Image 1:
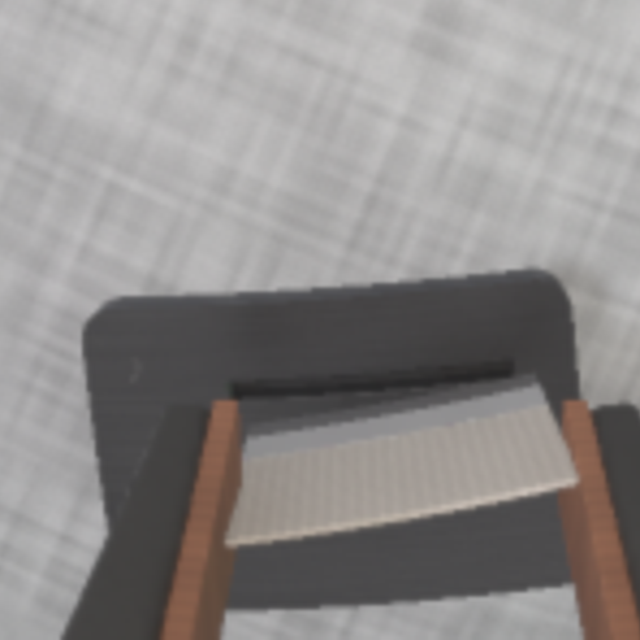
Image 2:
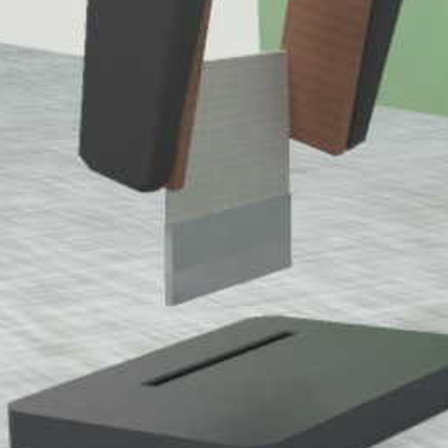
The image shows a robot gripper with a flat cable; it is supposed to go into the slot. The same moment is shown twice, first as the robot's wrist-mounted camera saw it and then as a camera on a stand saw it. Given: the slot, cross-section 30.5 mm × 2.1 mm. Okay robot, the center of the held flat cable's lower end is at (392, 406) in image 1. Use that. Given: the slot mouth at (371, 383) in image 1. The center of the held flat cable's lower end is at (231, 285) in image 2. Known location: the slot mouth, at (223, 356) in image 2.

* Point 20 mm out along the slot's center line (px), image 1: (366, 446)
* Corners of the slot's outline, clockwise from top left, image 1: (229, 383), (511, 361), (513, 379), (231, 400)
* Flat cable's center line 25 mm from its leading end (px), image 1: (401, 499)
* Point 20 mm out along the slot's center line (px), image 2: (217, 199)
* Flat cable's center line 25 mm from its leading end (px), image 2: (229, 87)
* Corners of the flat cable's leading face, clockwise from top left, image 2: (166, 305), (283, 266), (290, 267), (173, 305)
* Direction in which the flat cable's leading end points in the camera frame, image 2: [0.01, 1.00, 0.09]
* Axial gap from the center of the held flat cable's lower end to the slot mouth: 8.7 mm
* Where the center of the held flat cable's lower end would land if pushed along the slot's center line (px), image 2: (234, 352)
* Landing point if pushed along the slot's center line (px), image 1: (393, 381)

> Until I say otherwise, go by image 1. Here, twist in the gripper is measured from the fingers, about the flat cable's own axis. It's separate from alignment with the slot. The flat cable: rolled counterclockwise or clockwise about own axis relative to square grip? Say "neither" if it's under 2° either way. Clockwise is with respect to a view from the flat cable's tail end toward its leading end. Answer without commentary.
Counterclockwise

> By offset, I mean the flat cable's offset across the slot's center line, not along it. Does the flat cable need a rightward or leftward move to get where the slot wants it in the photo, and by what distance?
Leftward, 2.3 mm

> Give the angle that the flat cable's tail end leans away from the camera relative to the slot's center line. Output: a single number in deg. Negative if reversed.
1

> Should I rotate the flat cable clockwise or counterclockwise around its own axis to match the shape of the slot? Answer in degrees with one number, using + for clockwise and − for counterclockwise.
6

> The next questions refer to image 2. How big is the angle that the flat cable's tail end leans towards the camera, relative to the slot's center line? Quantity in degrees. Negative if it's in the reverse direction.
-1
